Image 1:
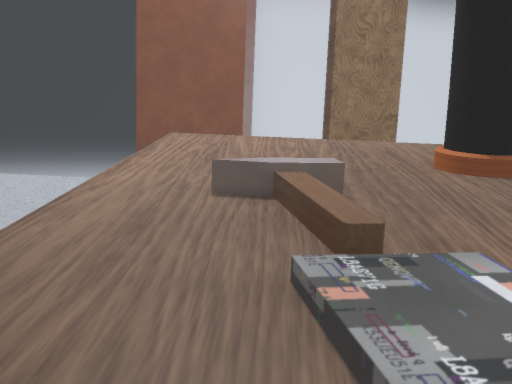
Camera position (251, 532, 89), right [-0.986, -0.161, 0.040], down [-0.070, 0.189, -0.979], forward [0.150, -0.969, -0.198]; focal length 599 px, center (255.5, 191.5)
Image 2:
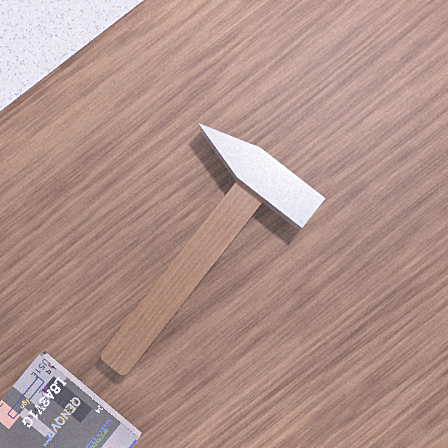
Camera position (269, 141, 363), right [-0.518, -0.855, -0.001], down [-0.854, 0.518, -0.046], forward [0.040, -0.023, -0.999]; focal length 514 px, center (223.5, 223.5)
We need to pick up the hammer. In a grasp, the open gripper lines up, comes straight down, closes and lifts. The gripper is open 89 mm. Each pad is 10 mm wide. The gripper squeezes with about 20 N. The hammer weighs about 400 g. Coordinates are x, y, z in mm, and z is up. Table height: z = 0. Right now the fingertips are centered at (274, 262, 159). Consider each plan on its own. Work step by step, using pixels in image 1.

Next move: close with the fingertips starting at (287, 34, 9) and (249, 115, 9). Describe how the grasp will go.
Open fingertips: (305, 169) and (349, 190)
Their height above the table: 9 mm
Way in: clear.
The fingers overlap it by 16 mm from their tips.
Width at the pads: 25 mm
Once gripped, the pads press on it head-on.
Weight: about 400 g
Center of mass: (291, 178), 34 mm horizontally from the middle of where it's gripped
The pads can hold that.
Answer: It's held firmly, and lifts cleanly.

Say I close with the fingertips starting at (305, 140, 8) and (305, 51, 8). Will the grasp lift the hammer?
Open fingertips: (265, 193) and (281, 172)
Their height above the table: 8 mm
Way in: clear.
The fingers overlap it by 17 mm from their tips.
Width at the pads: 31 mm
Once gripped, the pads press on it about 10° from head-on.
Weight: about 400 g
Center of mass: (291, 178), 12 mm horizontally from the middle of where it's gripped
The pads can hold that.
Answer: Yes

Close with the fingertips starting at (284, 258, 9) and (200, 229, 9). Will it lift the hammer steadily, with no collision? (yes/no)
Open fingertips: (272, 241) and (446, 240)
Their height above the table: 9 mm
Way in: clear.
The fingers overlap it by 10 mm from their tips.
Width at the pads: 21 mm
Once gripped, the pads press on it head-on.
Weight: about 400 g
Center of mass: (291, 178), 152 mm horizontally from the middle of where it's gripped
That's more twist than the pads can resist.
Answer: no

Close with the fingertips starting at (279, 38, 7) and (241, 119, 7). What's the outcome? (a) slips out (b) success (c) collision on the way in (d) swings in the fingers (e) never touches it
Open fingertips: (314, 173) and (360, 195)
Their height above the table: 7 mm
Way in: clear.
The fingers overlap it by 18 mm from their tips.
Width at the pads: 24 mm
Once gripped, the pads press on it head-on.
Weight: about 400 g
Center of mass: (291, 178), 39 mm horizontally from the middle of where it's gripped
The pads can hold that.
Answer: b
